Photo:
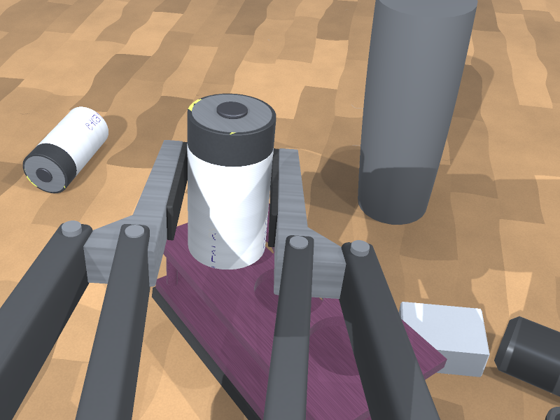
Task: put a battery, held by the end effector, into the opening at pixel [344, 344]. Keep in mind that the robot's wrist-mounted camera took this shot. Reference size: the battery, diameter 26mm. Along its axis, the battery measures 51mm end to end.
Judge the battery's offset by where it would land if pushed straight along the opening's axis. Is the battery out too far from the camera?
Yes

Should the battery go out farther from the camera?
No

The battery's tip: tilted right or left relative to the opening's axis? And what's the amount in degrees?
Right, 1°

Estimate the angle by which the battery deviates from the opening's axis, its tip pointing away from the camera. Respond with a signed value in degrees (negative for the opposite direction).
-1

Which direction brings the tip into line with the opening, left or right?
Right

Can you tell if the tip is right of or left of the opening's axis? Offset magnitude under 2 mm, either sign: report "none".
Left
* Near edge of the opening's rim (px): (343, 375)
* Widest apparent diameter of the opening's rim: 77 px
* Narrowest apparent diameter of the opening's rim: 57 px
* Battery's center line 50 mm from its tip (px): (232, 112)
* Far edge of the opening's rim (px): (345, 317)
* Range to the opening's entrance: 23.4 cm
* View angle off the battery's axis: 51°
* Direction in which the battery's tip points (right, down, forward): [-0.08, 0.81, 0.59]
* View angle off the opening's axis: 43°

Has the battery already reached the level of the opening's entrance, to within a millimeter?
No
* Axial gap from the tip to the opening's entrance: 34.2 mm
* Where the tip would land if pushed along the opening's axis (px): (223, 315)
